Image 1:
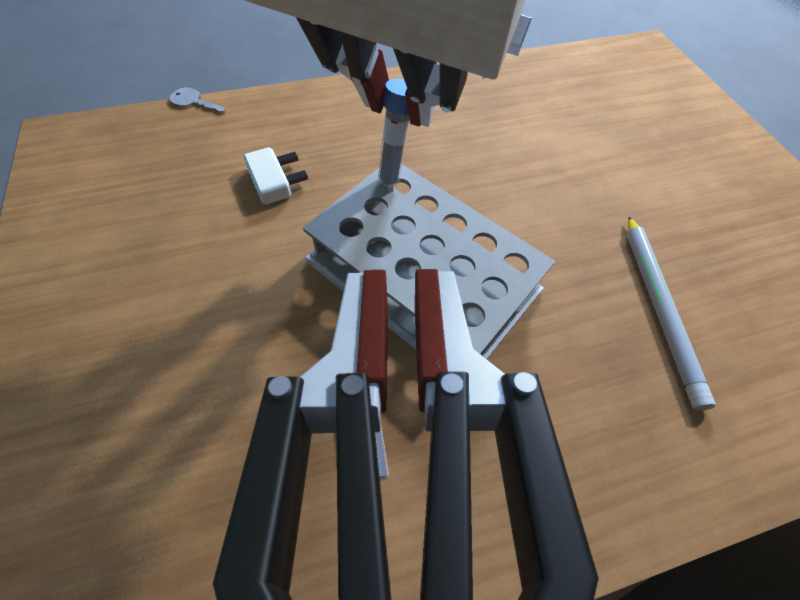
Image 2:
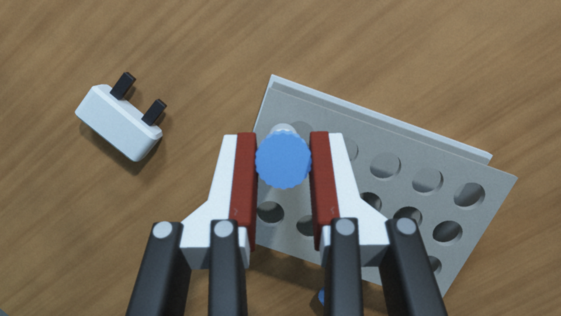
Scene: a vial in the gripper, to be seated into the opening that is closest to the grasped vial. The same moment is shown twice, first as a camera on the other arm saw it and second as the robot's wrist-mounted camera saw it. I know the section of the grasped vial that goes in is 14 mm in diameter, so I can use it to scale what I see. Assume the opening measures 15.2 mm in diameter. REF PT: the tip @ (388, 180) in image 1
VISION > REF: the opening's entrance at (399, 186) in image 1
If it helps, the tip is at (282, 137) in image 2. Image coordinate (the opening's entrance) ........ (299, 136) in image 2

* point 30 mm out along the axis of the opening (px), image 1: (401, 149)
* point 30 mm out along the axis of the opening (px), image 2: (298, 155)
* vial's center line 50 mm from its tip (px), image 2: (283, 155)
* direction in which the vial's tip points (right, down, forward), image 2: [0.00, -0.18, 0.98]
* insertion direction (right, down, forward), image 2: [0.06, -0.32, 0.95]
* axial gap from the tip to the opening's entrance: 2.7 mm
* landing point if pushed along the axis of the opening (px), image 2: (283, 136)
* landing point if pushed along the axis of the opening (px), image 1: (388, 183)
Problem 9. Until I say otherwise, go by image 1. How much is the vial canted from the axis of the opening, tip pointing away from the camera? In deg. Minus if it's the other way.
-7
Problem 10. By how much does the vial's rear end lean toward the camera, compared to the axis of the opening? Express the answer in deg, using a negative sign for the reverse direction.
-7
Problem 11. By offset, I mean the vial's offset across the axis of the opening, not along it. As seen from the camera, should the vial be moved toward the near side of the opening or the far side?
near
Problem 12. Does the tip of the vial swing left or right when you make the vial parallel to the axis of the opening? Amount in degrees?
right, 6°
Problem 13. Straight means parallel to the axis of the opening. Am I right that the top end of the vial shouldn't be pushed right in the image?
Yes
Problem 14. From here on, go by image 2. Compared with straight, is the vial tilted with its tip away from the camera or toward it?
It's tilted with its tip away from the camera.
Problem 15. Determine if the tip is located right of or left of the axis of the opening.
left
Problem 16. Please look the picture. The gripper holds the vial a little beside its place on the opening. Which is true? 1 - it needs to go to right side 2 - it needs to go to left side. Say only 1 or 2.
1
